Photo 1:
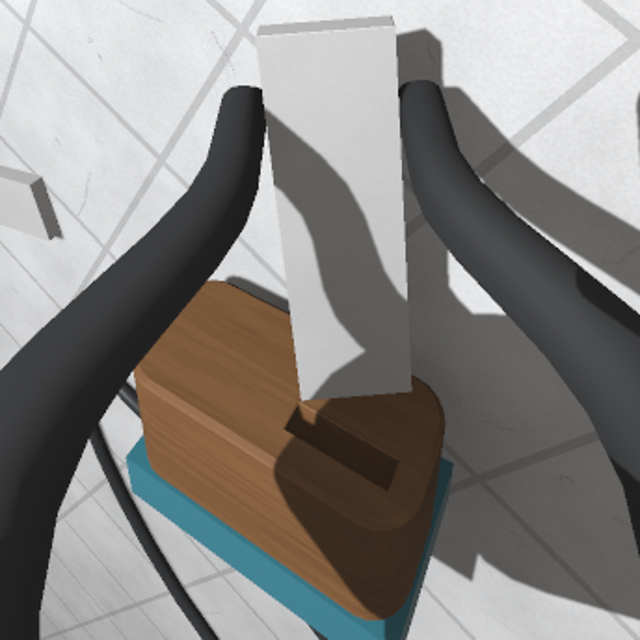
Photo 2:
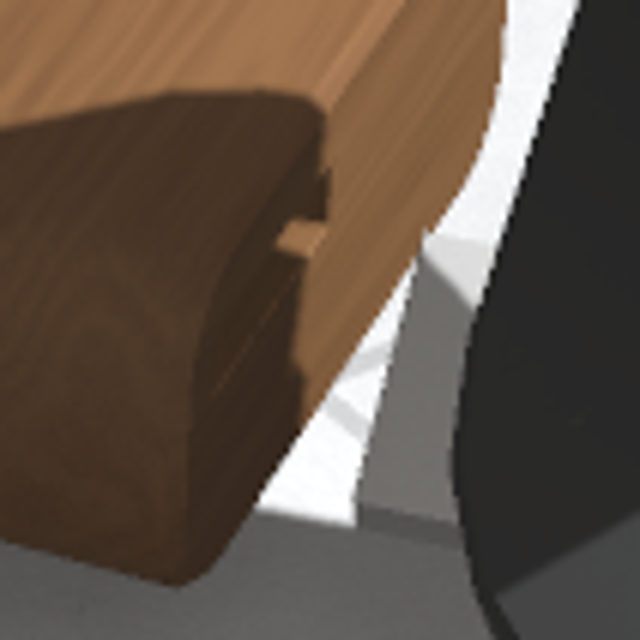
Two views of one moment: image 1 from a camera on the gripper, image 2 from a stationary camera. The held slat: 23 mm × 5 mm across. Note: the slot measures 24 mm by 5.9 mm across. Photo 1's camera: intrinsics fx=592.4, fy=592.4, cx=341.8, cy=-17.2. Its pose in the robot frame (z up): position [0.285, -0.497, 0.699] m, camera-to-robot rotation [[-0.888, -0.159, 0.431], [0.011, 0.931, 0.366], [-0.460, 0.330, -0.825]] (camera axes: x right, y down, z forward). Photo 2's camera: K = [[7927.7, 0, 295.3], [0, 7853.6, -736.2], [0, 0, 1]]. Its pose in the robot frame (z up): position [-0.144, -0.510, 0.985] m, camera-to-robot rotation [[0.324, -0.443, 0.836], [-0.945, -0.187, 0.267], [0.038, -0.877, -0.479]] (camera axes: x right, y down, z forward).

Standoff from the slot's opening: 0.0097 m
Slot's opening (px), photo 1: (340,443)
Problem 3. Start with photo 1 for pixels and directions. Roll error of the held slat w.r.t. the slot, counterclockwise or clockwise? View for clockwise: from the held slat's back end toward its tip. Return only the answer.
Counterclockwise
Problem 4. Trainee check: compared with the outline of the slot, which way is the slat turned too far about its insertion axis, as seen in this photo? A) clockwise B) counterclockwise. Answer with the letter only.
B
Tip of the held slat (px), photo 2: (389,378)
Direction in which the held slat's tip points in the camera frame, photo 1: [0.07, 0.95, 0.32]
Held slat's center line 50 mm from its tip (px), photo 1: (339,187)
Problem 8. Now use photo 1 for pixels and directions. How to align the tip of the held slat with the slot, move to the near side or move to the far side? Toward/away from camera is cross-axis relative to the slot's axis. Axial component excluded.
Near side
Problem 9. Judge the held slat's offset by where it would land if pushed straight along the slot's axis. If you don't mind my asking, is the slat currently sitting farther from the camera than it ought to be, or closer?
farther
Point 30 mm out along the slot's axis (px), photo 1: (344,344)
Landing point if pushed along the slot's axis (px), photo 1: (354,414)
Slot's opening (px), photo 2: (274,278)
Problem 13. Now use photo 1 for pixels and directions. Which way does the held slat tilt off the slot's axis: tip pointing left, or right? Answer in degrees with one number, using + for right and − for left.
6
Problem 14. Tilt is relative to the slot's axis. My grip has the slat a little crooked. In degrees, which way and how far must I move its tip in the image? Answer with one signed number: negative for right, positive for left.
6°
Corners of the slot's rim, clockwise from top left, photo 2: (332,163), (329,225), (214,396), (217,332)
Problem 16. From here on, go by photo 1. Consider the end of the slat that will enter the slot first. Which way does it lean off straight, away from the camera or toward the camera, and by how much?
Toward the camera, 4°
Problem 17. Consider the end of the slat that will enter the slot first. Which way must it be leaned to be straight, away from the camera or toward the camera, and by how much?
Away from the camera, 4°
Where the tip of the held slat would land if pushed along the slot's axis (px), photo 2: (271,347)
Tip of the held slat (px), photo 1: (356,385)
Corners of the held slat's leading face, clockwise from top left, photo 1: (302,378), (408,370), (411,392), (301,401)
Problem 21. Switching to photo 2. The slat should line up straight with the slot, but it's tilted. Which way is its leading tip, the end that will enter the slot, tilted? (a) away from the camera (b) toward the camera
b
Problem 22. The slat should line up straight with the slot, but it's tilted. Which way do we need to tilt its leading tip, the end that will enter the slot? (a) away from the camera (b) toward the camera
a
